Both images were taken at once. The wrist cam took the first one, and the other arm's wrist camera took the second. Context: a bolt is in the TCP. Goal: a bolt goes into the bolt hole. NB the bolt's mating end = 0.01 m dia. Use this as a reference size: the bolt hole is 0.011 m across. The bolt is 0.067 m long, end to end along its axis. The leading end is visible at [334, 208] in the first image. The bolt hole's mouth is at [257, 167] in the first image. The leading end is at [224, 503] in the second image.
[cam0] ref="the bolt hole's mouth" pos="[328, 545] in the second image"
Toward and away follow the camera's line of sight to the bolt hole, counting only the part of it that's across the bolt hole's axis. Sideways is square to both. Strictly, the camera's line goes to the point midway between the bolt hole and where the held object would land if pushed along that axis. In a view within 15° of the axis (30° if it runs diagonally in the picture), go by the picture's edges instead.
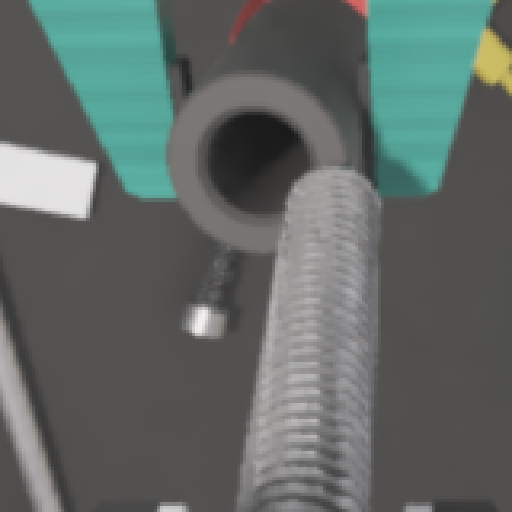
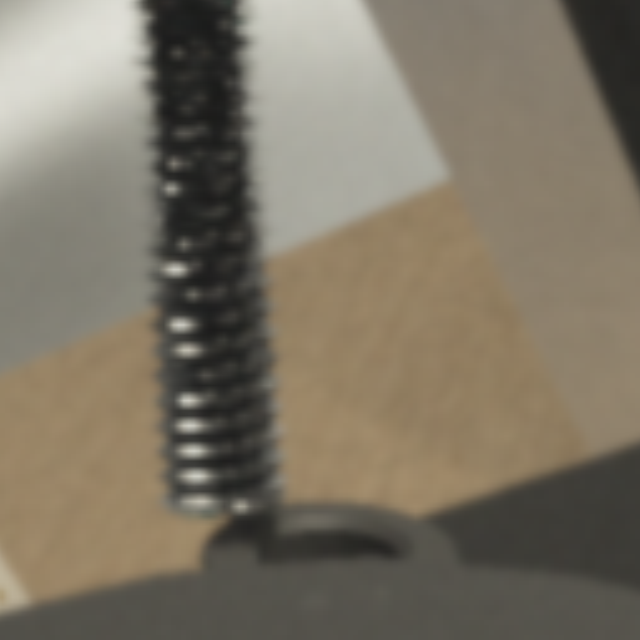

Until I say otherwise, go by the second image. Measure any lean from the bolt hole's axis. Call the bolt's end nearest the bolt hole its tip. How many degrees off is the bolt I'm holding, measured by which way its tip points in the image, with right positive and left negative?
3.3°
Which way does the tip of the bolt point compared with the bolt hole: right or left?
Right
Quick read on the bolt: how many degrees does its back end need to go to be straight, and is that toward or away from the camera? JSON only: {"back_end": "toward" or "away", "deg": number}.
{"back_end": "toward", "deg": 8.1}
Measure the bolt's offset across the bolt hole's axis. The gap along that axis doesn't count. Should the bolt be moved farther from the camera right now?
No
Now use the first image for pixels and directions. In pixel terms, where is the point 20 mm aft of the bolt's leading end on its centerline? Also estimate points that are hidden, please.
[323, 313]
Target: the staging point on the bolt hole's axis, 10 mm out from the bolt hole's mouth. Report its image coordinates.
[239, 201]
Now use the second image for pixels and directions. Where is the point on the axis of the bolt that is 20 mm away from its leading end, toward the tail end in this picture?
[207, 241]
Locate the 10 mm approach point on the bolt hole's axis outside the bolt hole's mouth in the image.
[330, 418]
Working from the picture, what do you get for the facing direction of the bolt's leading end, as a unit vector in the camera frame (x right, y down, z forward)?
[0.06, 0.98, 0.19]
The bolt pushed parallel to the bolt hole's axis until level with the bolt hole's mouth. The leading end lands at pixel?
[224, 526]
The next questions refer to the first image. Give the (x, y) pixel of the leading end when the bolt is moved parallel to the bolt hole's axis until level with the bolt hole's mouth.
[336, 202]
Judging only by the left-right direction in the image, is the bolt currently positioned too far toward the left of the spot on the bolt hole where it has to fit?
No
